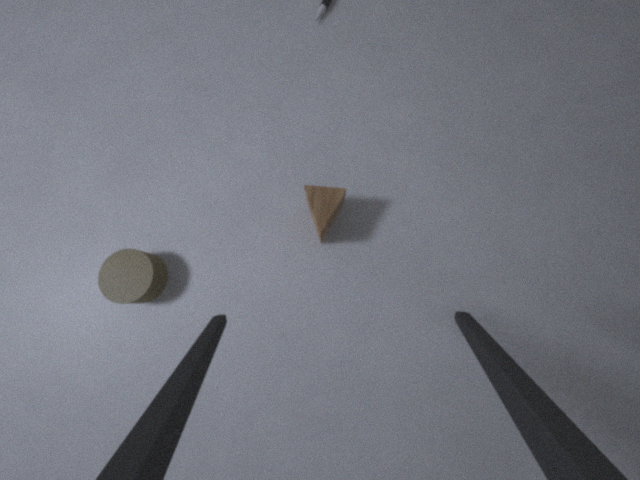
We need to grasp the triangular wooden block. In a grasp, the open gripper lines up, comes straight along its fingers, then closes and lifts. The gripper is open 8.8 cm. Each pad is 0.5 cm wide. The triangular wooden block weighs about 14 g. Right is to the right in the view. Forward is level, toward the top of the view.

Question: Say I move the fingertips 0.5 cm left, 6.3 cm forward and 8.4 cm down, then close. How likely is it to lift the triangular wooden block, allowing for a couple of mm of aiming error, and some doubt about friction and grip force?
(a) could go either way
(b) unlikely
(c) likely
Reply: b

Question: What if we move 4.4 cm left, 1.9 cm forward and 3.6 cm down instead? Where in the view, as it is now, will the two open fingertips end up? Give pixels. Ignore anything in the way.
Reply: (166, 277) and (336, 274)

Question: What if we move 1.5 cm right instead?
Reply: (264, 318) and (493, 315)
